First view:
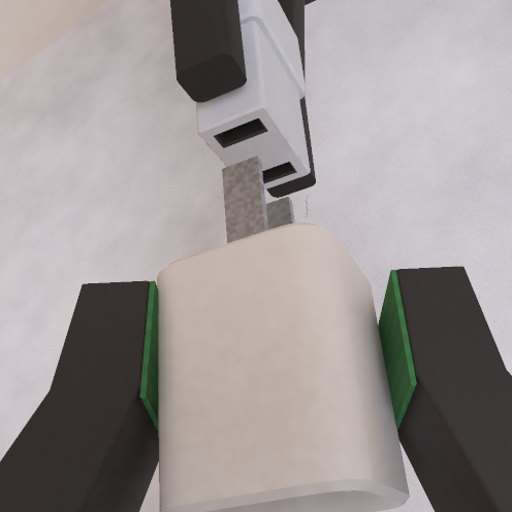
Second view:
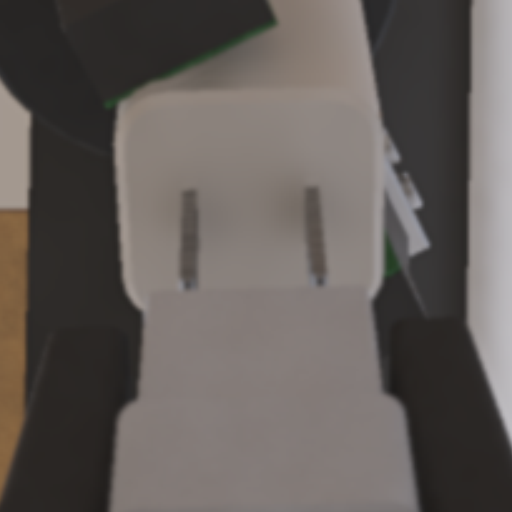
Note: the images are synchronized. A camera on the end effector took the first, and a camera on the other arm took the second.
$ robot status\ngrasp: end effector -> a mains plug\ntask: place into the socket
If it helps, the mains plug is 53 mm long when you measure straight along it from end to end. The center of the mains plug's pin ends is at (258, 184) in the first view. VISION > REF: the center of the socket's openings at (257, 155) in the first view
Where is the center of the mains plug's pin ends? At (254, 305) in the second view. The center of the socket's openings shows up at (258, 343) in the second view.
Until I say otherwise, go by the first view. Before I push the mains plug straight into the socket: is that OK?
Yes. It's lined up and straight, so guide it straight in.

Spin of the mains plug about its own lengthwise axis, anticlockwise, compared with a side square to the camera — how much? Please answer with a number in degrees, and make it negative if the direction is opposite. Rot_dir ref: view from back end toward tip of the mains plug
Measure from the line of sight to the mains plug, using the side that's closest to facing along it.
22

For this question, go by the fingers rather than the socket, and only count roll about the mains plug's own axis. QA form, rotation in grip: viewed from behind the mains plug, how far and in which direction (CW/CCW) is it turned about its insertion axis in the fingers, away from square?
23° CCW

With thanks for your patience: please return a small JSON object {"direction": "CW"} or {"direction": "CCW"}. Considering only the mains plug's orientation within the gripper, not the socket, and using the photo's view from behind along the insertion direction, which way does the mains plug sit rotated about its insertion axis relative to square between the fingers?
{"direction": "CCW"}

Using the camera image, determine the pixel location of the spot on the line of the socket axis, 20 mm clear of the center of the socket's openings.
(267, 254)

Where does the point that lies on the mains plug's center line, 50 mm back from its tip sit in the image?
(289, 489)

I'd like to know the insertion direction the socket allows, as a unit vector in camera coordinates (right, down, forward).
[-0.09, -0.89, 0.44]

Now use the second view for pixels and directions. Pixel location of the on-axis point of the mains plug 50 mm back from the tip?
(247, 84)

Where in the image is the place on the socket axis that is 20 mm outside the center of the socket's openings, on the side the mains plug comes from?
(255, 236)

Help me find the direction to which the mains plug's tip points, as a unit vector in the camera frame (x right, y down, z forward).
[0.01, 0.44, -0.90]

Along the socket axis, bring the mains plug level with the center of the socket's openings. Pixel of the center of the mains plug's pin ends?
(255, 341)

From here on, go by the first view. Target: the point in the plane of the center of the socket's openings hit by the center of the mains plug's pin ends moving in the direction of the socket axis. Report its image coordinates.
(255, 154)

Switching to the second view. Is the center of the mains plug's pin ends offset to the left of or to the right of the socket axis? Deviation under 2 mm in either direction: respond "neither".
neither
